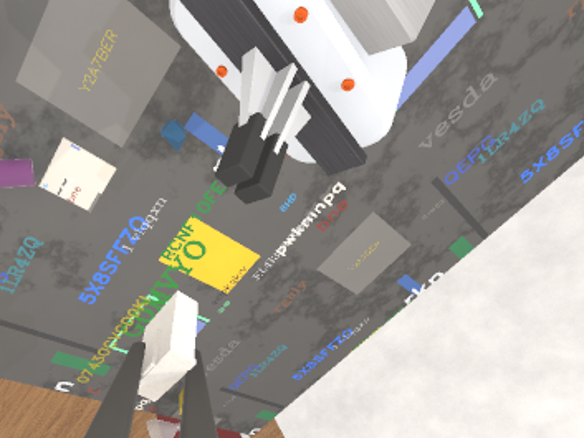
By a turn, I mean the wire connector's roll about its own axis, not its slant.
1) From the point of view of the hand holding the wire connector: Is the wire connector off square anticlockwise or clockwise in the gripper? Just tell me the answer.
clockwise
